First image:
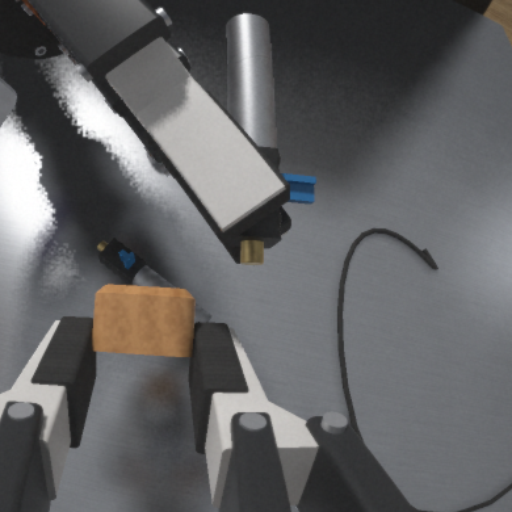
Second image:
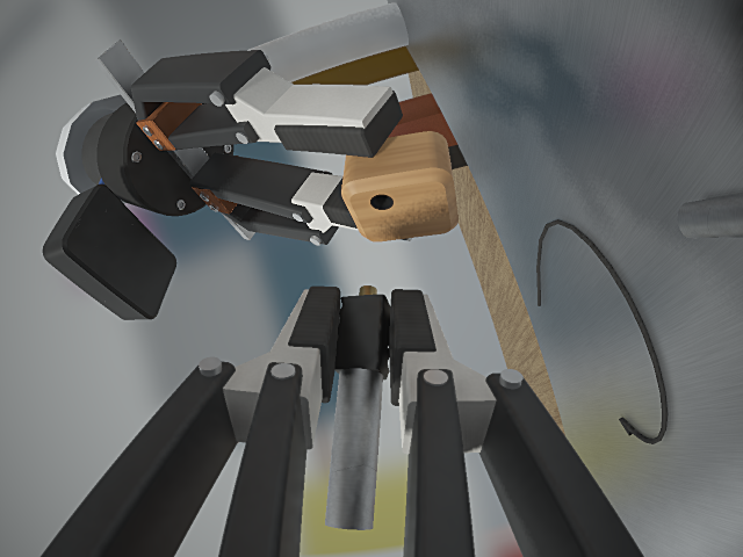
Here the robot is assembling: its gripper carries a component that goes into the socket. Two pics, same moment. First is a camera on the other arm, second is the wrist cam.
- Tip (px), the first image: (251, 263)
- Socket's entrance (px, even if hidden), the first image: (125, 288)
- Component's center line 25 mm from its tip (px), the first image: (252, 162)
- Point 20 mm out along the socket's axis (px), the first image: (130, 212)
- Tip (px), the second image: (368, 289)
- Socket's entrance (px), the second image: (381, 202)
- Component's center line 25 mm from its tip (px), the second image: (361, 369)
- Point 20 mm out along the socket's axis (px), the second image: (380, 273)
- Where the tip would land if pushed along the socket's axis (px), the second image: (369, 271)
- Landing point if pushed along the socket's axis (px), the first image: (250, 291)
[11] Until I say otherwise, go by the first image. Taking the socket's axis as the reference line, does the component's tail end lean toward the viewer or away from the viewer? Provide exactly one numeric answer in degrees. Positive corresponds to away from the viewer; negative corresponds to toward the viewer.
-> -2
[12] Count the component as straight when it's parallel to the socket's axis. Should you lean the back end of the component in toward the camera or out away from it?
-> away
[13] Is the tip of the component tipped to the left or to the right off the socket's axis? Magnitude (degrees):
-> 1 degree right
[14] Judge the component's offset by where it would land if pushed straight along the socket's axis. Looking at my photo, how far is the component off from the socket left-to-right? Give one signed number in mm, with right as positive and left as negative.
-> +30.3 mm
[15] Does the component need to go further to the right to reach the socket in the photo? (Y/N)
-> N
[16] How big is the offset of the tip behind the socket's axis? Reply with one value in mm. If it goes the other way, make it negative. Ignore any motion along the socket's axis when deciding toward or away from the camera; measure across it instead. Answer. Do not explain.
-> -10.7
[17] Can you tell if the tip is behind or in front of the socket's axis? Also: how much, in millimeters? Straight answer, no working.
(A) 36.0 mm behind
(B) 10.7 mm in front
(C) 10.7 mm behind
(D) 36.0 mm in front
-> B
